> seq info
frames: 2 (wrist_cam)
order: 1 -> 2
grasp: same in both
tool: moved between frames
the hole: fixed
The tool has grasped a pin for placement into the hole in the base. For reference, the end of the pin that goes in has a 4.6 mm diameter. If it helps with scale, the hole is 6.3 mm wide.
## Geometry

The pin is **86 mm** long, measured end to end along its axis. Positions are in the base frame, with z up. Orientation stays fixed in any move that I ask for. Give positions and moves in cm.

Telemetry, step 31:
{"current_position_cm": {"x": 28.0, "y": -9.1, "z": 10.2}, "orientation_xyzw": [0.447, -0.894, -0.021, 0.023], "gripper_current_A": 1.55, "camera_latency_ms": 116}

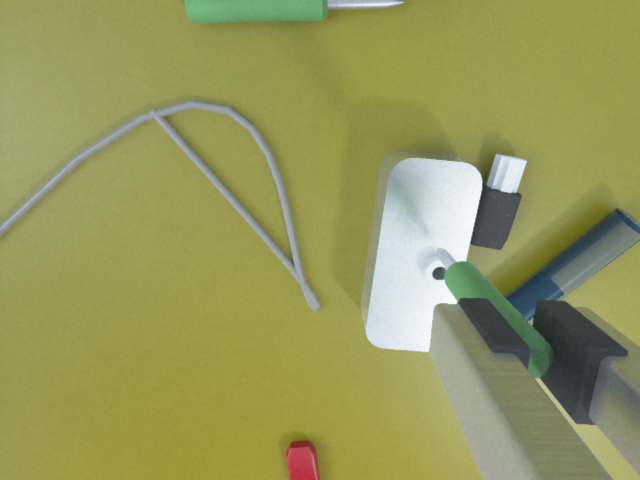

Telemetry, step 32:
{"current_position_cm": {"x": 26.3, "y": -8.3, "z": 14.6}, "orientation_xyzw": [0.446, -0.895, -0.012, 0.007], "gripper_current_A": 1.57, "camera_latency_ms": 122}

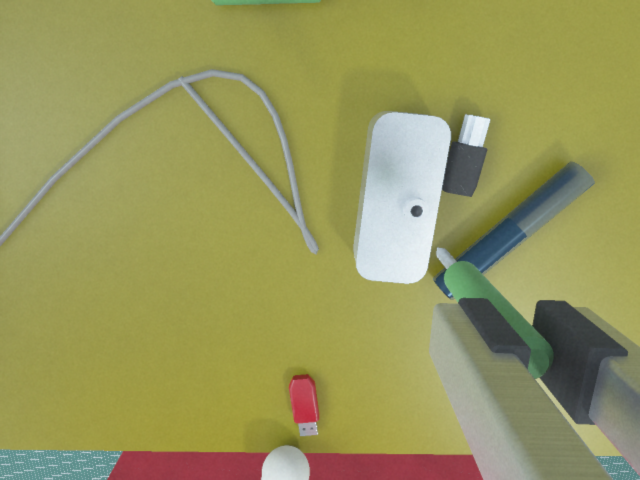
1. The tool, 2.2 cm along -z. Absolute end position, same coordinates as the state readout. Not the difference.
{"x": 26.3, "y": -8.3, "z": 12.4}
